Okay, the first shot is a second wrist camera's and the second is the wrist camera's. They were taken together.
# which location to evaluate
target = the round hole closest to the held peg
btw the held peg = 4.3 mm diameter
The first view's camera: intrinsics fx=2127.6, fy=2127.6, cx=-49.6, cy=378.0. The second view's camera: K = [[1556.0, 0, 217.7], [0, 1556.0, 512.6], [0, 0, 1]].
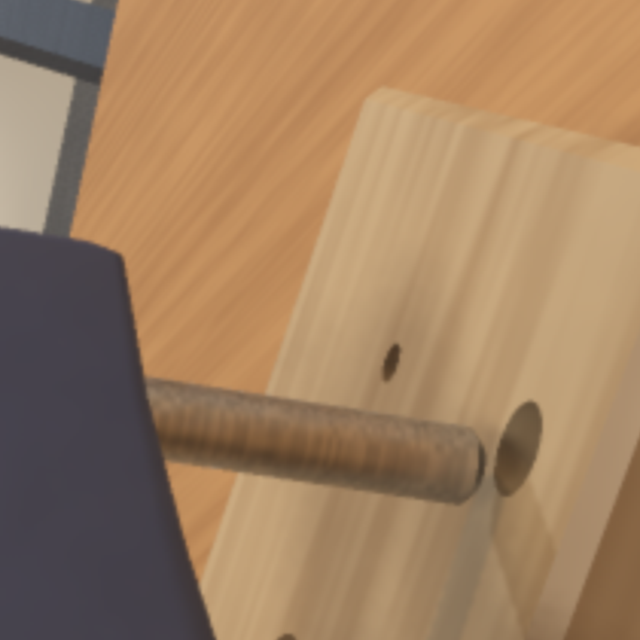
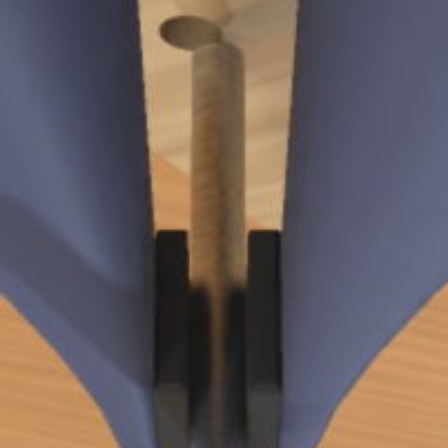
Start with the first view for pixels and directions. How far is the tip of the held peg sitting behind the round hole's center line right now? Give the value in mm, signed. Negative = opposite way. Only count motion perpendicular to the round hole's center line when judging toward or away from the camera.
2
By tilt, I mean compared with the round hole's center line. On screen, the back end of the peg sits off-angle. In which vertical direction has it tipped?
Down
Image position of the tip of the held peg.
(474, 467)
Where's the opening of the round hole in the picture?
(517, 448)
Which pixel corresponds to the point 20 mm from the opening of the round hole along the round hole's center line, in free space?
(160, 343)
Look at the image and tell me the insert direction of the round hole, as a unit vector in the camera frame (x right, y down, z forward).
[0.95, 0.27, 0.14]
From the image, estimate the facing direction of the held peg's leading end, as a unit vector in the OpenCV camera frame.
[0.98, 0.15, 0.14]
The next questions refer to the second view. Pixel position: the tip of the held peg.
(218, 51)
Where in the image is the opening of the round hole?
(191, 33)
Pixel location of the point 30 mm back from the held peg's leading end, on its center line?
(218, 395)
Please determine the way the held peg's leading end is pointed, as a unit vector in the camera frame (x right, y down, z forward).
[0.00, -0.94, 0.33]
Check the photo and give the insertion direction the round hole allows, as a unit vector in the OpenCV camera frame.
[0.09, -0.97, 0.24]
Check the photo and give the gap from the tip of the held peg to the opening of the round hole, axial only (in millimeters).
1 mm
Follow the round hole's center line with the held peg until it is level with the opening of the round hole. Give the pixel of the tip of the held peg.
(219, 36)
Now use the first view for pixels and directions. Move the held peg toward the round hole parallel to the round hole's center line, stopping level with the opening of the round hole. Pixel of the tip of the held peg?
(497, 474)
